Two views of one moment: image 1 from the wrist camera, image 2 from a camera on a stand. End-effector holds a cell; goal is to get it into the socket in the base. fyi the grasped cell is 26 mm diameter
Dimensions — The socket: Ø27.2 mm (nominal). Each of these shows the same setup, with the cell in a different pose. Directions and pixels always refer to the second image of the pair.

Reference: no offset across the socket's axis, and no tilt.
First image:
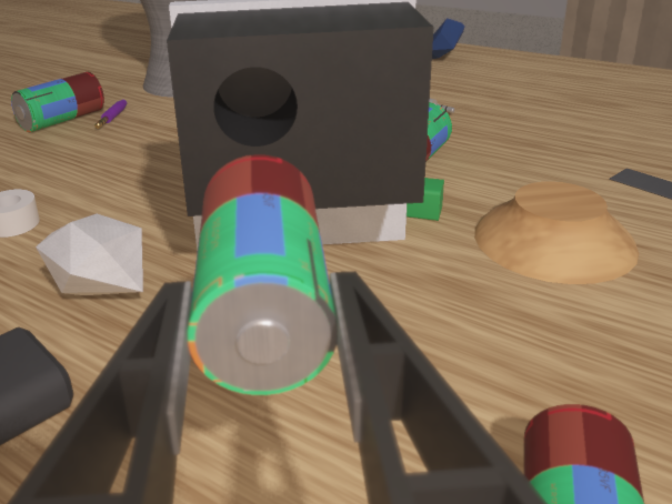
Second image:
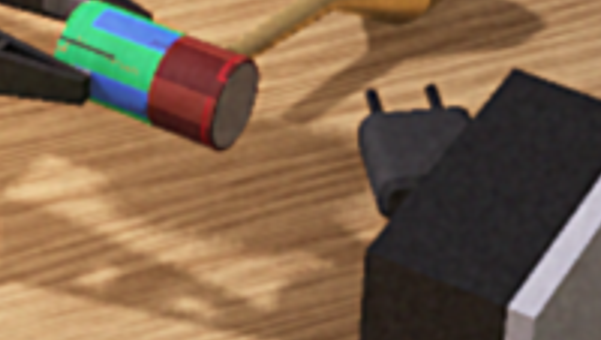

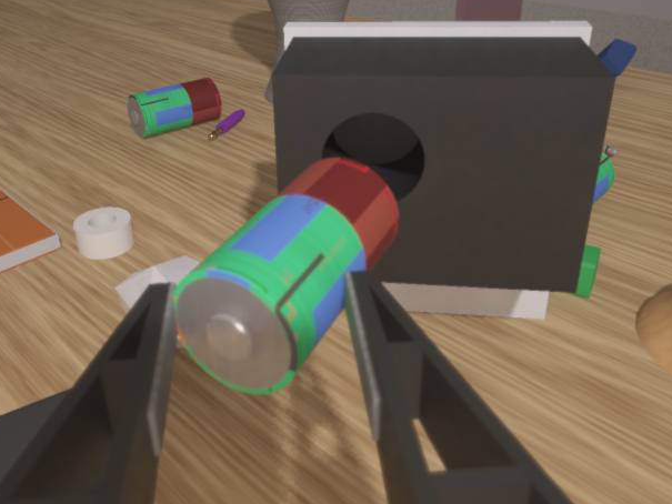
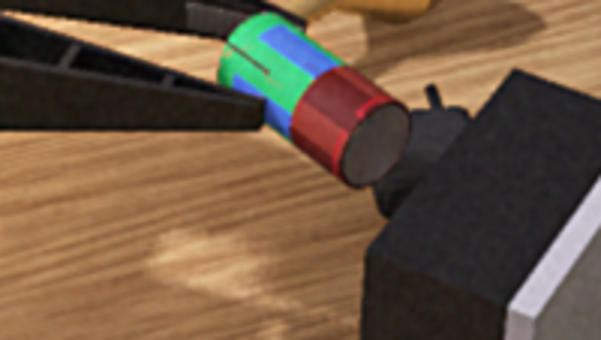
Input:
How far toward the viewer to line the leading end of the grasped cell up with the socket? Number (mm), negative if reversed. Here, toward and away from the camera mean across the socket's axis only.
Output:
4
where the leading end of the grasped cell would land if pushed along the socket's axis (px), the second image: (471, 182)

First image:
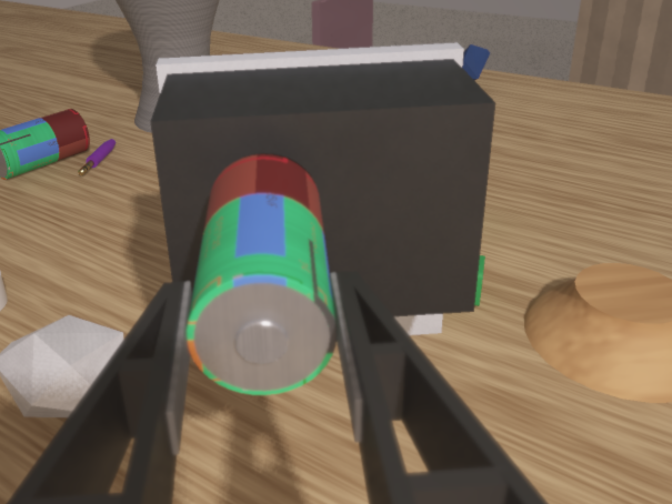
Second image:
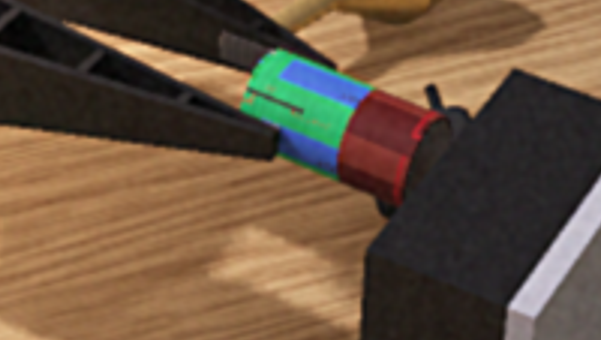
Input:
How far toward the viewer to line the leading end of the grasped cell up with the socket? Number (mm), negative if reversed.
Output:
-3
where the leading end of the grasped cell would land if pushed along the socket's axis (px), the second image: (464, 178)

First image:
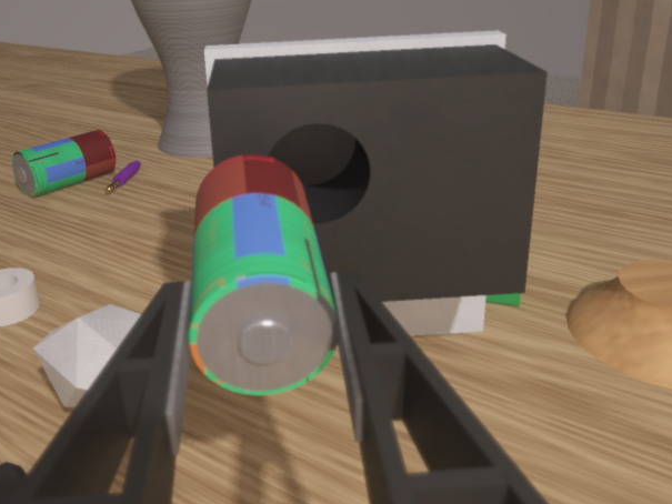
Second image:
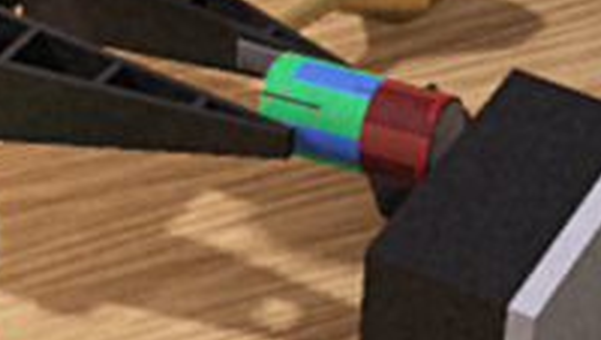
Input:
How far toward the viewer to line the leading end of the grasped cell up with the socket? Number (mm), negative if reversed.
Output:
14
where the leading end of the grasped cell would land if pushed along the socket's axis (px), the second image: (491, 161)

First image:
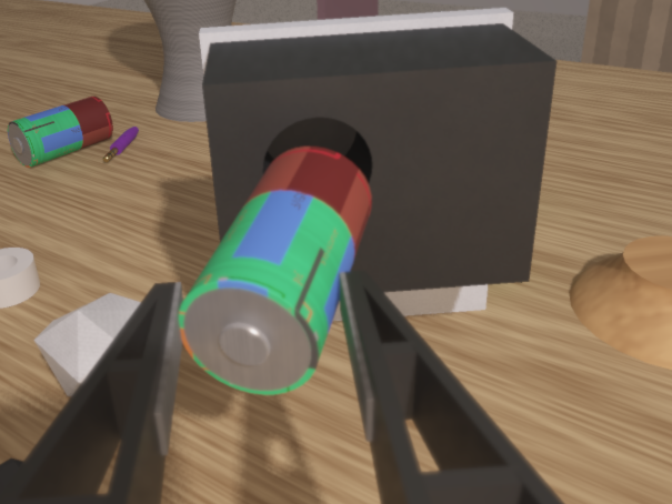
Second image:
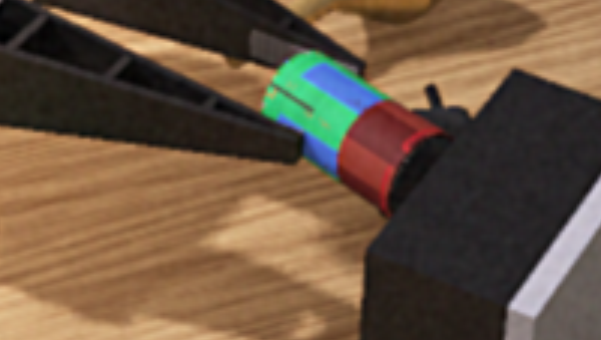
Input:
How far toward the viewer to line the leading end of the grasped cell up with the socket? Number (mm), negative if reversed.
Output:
2
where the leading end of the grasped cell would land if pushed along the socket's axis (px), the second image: (465, 195)
